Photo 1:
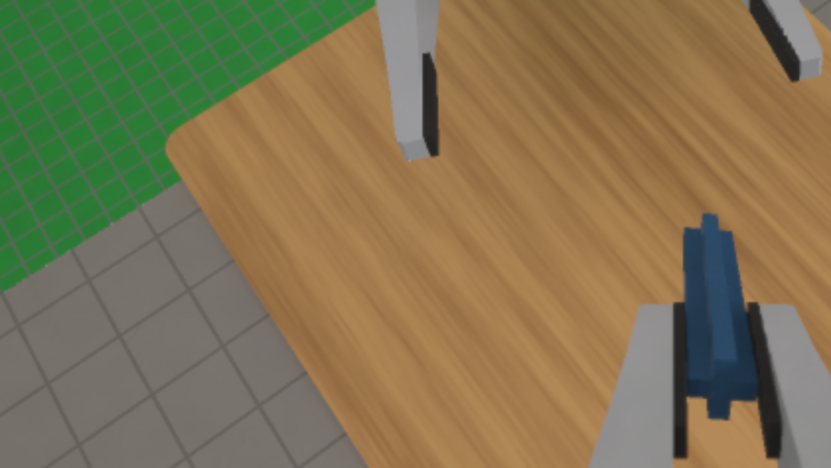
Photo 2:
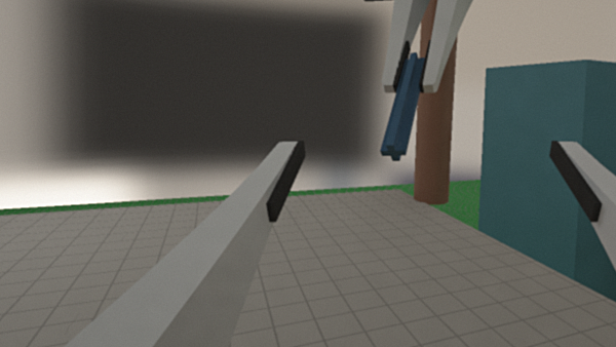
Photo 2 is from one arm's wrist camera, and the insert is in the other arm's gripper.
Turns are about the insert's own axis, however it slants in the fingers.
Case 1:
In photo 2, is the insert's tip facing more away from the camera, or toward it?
Toward

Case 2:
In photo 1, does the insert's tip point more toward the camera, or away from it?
Away
